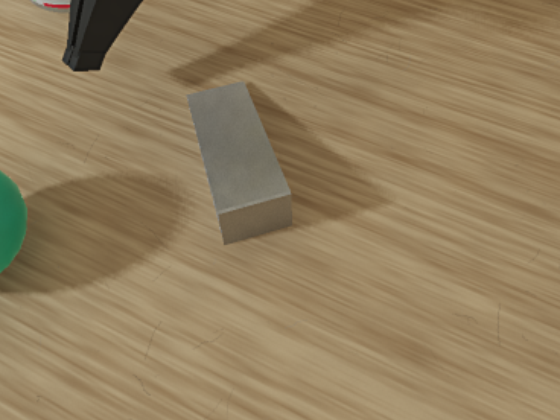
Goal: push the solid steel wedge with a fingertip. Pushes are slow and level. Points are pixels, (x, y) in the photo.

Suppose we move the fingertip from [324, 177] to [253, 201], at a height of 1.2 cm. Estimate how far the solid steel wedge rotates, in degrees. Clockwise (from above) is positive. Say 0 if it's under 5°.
24
